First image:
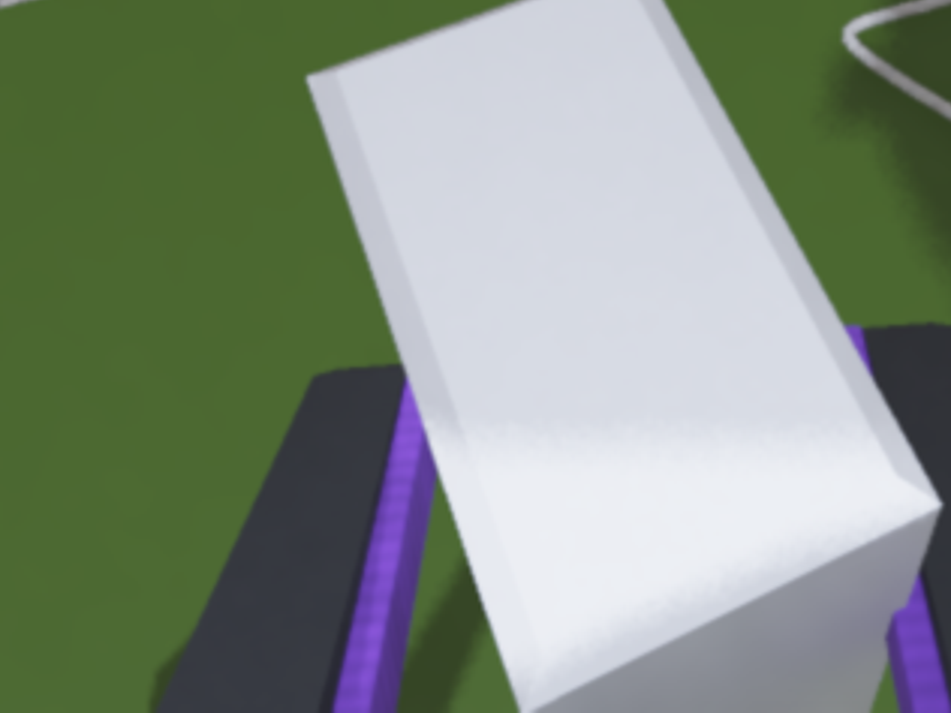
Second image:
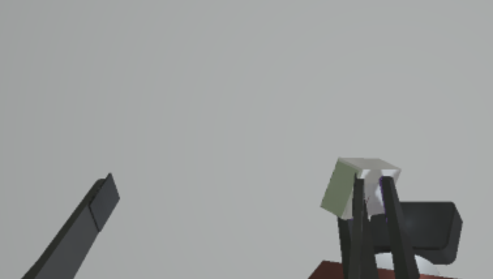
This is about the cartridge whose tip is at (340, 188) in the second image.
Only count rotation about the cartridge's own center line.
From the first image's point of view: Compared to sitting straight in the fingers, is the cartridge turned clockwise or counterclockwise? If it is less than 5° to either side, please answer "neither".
counterclockwise
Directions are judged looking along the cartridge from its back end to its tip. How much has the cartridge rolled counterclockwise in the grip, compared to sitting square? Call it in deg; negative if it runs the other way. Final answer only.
21
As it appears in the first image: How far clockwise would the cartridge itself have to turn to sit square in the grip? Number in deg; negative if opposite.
21
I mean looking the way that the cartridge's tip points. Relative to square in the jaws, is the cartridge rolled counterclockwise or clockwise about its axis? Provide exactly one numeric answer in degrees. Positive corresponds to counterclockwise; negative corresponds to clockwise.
21
